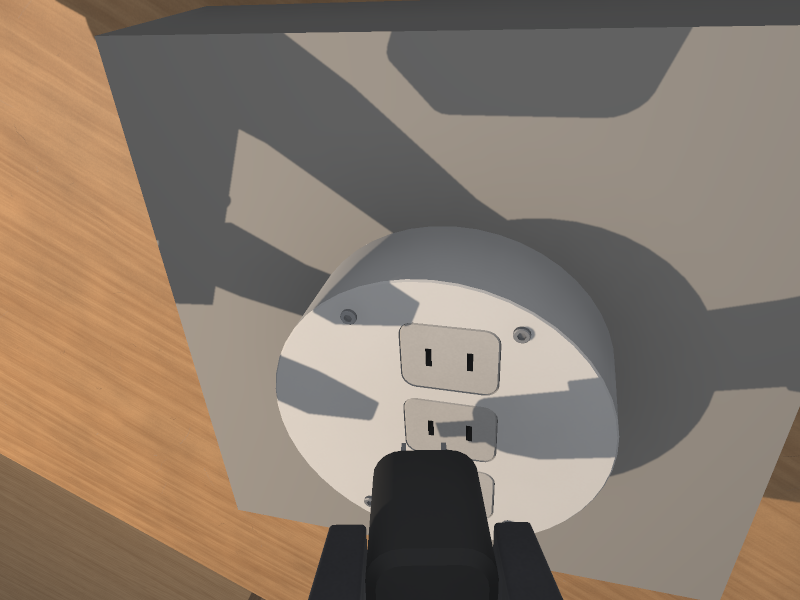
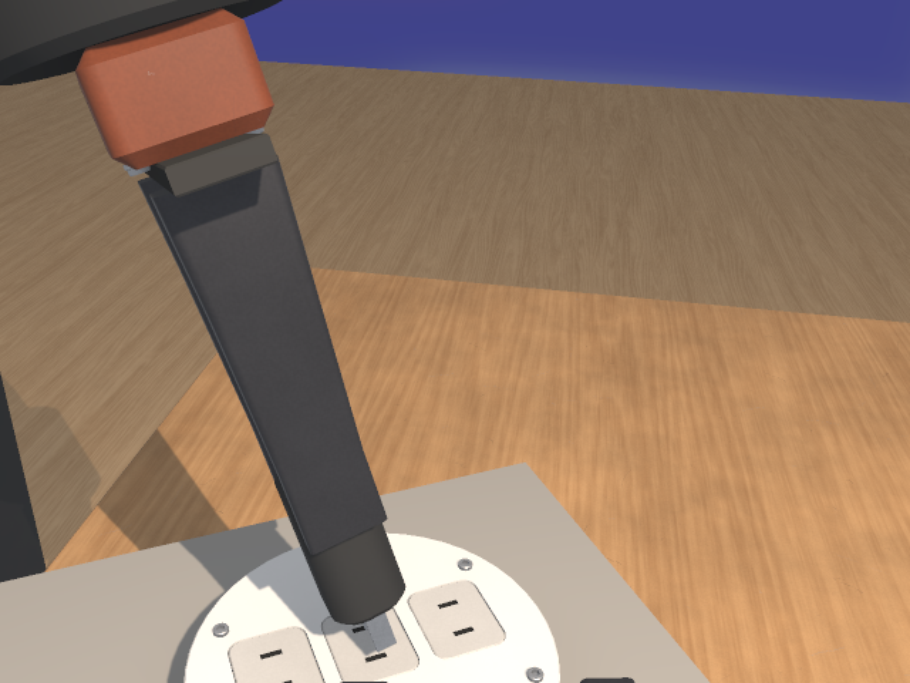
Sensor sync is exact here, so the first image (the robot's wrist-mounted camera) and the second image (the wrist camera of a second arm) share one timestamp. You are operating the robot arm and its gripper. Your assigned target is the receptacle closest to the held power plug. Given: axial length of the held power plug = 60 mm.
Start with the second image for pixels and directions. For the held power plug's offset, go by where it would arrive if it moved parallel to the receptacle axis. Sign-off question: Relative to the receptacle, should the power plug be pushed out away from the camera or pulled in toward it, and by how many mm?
Out away from the camera, 6.1 mm
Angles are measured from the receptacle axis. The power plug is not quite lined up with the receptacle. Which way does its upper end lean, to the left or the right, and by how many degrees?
To the left, 18°
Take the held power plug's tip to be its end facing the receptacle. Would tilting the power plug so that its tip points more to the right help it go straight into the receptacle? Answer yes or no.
no
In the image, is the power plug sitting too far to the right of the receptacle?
Yes
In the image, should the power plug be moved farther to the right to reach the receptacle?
No
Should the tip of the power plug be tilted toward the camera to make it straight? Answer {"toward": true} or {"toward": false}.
{"toward": false}
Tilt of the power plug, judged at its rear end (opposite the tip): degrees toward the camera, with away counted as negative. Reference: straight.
-10°
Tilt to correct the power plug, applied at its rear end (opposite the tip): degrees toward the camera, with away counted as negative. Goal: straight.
10°
